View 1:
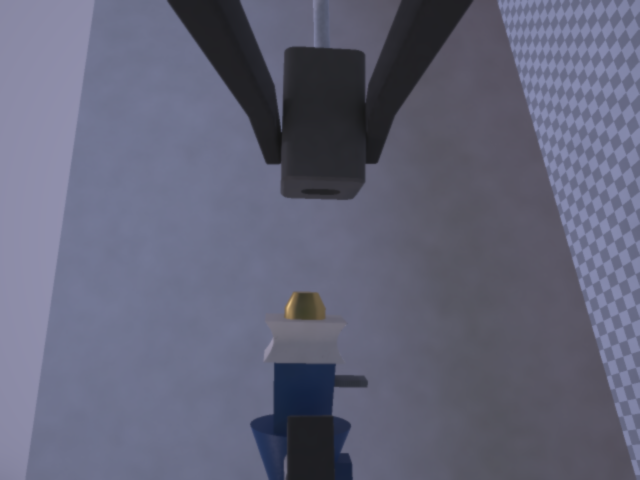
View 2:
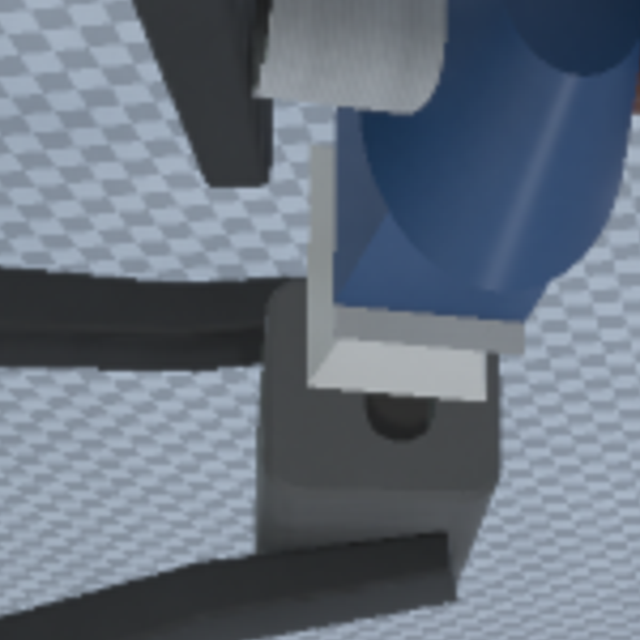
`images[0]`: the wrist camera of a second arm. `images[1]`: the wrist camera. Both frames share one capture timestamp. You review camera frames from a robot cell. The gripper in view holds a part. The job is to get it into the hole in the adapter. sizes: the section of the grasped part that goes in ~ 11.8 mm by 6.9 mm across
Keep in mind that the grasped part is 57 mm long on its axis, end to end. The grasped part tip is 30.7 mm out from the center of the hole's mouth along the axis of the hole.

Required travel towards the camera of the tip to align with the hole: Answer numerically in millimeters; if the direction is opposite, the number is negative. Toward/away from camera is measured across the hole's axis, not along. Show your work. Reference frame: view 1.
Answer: View 1: tip at (305, 292), hole at (320, 191)
View 2: tip at (378, 304), hole at (400, 386)
Let g be the gap along the axis, d the offset away from view 1's camera, and s the offset to the right in view 1
s ≈ -4.0 mm
In view 1 it looks 28.5 mm out along the axis: 0.97 g + 0.24 d = 28.5
In view 2 it looks -3.6 mm across the axis (right is positive): 0.96 d - 0.29 s = -3.6
Solving: g = 30.6 mm, d = -5.0 mm
=> -5.0

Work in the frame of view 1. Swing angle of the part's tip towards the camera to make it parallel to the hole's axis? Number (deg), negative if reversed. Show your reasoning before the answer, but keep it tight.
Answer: If it were straight, the part would be seen about 87° from end-on
It's seen about 96° from end-on
Its rear end leans 96 - 87 = 9° away from the camera, so its tip points towards the camera
=> -9

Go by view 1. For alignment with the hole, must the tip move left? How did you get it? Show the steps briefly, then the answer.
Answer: Tip at (305, 292), hole at (320, 191)
Gap along the axis ≈ 30.7 mm
Pushed straight in, it lands at (307, 187)
Its miss has a component of 13.3 px left
Scale that way ≈ 3.35 px/mm
Offset = 13.3 / 3.35 = 4.0 mm
=> No
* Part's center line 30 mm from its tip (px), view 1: (301, 397)
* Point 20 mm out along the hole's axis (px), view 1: (319, 257)
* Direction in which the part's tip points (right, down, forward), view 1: [0.04, -1.00, 0.00]
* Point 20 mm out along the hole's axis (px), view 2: (418, 308)
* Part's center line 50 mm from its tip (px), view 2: (545, 25)
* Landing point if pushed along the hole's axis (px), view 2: (354, 424)

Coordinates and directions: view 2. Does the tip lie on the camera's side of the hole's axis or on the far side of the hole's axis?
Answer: Camera's side

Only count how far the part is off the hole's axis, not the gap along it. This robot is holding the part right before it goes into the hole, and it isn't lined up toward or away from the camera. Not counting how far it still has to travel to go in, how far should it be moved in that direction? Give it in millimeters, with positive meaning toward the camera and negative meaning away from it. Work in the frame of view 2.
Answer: -5.2 mm
